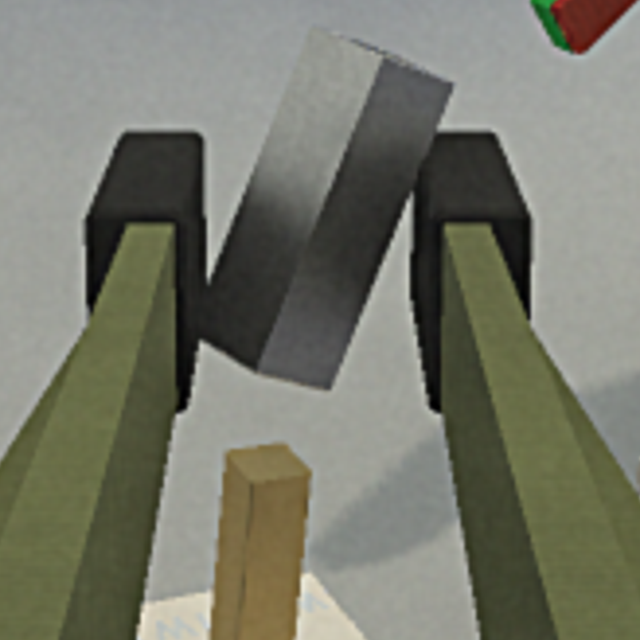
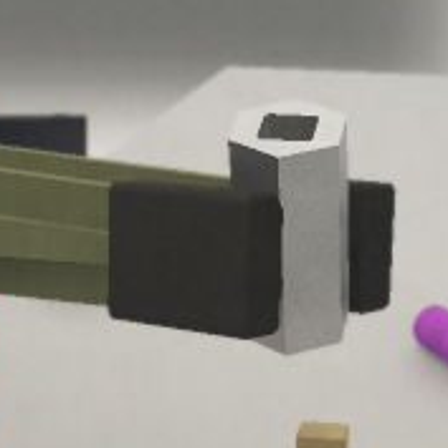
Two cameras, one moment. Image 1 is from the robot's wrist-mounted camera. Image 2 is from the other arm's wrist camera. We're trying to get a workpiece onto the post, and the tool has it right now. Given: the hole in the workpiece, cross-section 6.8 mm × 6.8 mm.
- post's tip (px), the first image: (268, 461)
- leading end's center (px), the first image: (261, 353)
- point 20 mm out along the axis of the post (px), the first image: (287, 257)
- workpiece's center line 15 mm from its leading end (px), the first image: (325, 195)
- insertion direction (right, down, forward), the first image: [-0.09, 0.98, 0.16]
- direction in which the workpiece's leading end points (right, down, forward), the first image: [-0.37, 0.93, 0.01]
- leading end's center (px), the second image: (295, 324)
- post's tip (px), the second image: (322, 430)
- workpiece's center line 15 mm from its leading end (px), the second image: (291, 225)
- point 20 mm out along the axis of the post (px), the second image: (326, 282)
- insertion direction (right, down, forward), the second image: [-0.03, 0.94, 0.34]
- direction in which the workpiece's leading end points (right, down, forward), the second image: [0.01, 0.79, 0.62]
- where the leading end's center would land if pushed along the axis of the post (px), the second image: (293, 418)
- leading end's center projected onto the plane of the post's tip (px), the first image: (249, 491)
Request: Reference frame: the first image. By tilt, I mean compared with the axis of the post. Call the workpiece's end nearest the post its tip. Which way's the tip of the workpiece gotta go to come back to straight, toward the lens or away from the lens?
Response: Away
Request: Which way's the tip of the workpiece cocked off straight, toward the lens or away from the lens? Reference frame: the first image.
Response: Toward
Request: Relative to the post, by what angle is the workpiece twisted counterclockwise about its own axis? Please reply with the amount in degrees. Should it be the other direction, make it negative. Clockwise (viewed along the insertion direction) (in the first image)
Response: -1.4
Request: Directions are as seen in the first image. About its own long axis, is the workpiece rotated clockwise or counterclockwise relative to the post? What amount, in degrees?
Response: 1.4° clockwise
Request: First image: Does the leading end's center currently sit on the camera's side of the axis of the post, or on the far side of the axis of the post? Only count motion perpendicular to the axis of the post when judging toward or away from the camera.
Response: camera's side
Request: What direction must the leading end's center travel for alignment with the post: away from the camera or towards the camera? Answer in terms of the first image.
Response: away
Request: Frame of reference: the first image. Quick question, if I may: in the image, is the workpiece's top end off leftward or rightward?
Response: It is off 16.7° rightward.
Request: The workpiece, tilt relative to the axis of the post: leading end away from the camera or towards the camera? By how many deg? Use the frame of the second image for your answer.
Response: 18.4° away
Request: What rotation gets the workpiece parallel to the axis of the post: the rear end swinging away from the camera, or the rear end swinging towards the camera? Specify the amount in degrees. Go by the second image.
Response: 18.4° away
